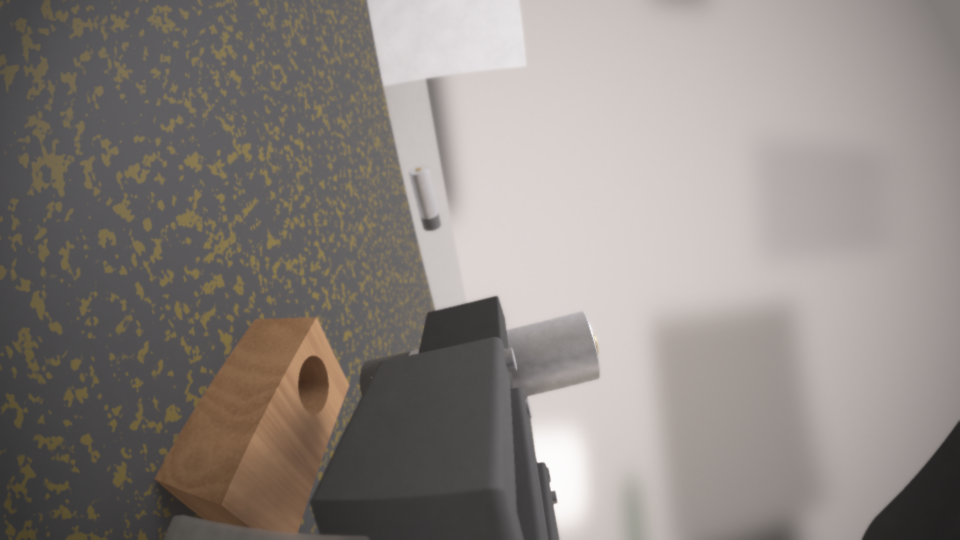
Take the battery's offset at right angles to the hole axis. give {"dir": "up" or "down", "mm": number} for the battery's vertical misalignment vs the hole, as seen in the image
{"dir": "down", "mm": 1.4}

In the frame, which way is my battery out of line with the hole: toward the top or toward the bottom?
bottom

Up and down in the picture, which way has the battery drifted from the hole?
Down

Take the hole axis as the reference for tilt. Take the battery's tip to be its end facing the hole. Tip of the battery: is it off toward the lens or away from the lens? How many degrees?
Away from the lens, 3°

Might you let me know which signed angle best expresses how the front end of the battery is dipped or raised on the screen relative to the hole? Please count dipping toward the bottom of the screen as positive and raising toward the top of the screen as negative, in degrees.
+9°

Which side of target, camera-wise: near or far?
Near.

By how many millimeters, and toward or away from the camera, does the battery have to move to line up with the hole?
3.7 mm away from the camera.

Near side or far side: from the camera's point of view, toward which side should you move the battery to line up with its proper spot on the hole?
Far side
